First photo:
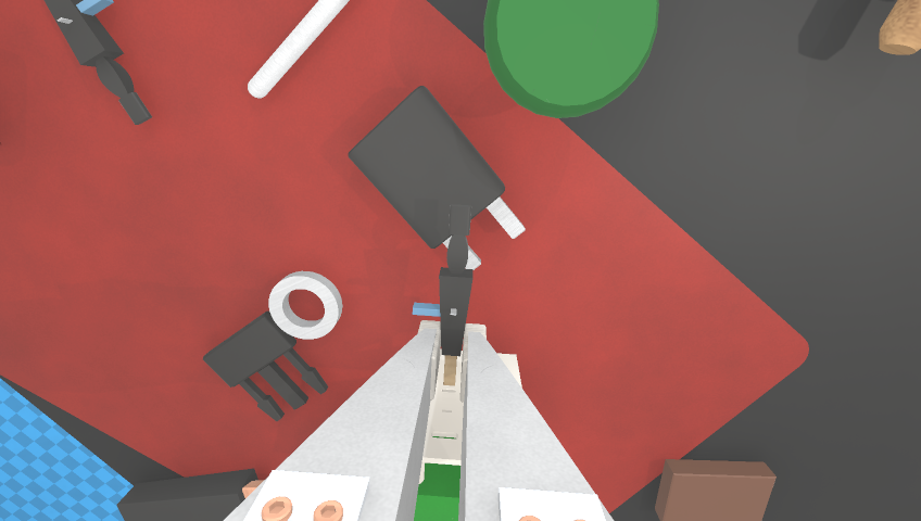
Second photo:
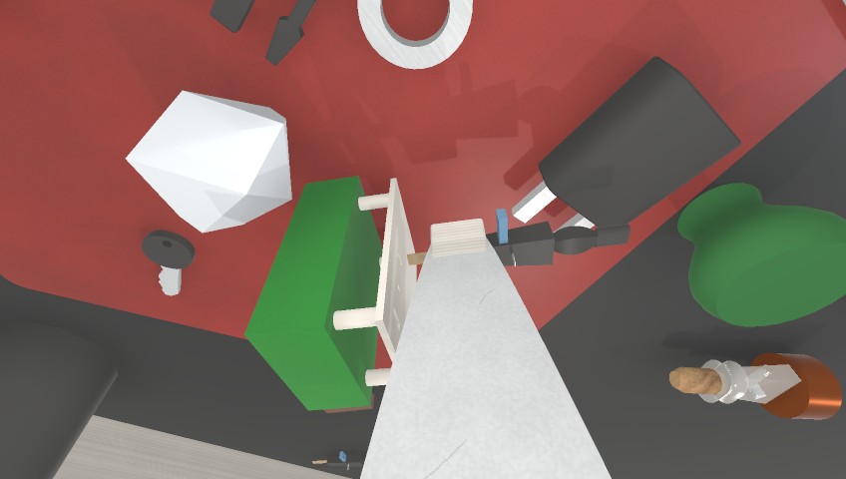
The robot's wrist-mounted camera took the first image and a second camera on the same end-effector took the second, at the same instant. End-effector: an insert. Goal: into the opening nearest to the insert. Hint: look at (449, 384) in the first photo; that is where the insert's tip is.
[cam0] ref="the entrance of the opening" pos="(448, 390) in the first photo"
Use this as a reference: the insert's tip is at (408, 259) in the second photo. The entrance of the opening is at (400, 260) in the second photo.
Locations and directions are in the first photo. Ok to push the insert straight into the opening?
Yes. It's lined up and straight, so slide it straight in.
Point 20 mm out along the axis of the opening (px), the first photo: (451, 345)
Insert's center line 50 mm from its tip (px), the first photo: (457, 262)
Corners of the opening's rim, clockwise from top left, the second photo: (398, 253), (402, 264), (401, 267), (398, 257)
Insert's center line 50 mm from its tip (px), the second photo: (562, 241)
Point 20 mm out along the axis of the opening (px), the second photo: (460, 253)
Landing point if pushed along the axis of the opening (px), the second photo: (400, 260)
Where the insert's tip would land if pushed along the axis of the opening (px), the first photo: (448, 390)
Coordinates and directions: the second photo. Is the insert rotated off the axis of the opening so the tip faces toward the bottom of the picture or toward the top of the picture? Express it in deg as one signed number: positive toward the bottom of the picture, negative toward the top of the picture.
0
